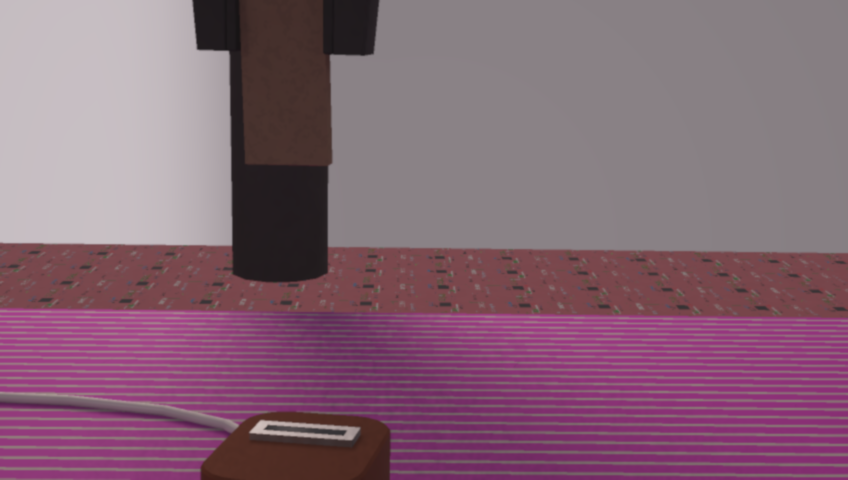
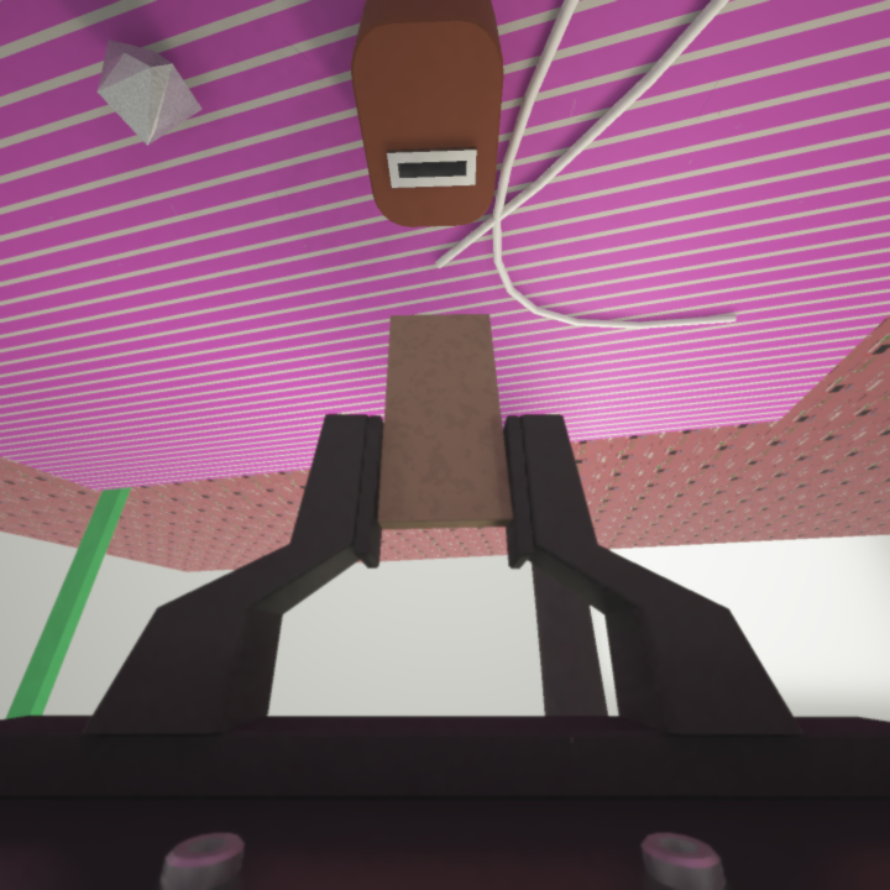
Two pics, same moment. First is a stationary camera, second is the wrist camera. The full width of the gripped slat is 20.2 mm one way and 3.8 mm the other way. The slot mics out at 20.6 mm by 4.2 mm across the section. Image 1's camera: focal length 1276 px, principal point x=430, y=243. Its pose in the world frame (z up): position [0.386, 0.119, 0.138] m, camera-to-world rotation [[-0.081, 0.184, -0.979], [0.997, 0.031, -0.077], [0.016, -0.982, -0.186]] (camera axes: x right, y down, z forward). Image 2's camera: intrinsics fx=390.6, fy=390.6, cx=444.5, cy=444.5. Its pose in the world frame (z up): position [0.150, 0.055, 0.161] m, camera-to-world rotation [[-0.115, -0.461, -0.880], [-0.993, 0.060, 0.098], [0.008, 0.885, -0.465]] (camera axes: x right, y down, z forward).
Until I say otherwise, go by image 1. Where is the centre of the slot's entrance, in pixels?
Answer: x=305, y=430

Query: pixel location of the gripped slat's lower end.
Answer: x=288, y=164

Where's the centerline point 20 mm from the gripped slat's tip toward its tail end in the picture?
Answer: x=286, y=78

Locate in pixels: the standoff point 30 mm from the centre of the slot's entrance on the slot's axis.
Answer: x=305, y=313

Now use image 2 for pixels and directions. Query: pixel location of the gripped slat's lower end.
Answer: x=440, y=320

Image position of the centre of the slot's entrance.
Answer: x=432, y=169

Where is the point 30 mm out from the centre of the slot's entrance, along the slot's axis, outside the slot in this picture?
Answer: x=431, y=232

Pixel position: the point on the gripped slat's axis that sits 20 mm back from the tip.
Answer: x=442, y=398

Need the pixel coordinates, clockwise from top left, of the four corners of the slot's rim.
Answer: x=397, y=163, x=466, y=160, x=466, y=175, x=399, y=178

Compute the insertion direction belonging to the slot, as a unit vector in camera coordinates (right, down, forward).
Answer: [-0.01, -0.89, 0.47]

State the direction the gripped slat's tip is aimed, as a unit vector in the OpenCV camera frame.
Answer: [-0.02, -0.87, 0.49]

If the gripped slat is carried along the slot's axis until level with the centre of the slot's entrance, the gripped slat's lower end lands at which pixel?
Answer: x=439, y=149

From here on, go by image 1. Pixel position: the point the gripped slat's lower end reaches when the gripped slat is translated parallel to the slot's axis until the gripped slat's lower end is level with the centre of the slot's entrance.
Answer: x=290, y=436

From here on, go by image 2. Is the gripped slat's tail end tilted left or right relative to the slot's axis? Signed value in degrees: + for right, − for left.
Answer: 1

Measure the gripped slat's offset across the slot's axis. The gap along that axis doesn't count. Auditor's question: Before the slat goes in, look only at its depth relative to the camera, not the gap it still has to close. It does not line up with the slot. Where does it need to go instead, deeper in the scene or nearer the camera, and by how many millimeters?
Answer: Deeper in the scene, 5.4 mm

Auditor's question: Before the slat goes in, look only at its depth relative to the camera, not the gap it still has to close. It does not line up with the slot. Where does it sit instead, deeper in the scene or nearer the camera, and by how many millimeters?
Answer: Nearer the camera, 5.4 mm

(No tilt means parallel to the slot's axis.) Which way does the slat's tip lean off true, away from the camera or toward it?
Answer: Away

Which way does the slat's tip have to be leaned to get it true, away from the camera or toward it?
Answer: Toward

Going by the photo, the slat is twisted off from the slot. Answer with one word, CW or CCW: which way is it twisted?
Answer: CW

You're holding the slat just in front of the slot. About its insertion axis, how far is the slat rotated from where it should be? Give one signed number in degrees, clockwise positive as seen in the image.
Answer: +2°

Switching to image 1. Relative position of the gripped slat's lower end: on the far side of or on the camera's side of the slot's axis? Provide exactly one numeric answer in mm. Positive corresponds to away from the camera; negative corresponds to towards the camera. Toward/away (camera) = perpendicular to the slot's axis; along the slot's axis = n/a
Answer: -4.5
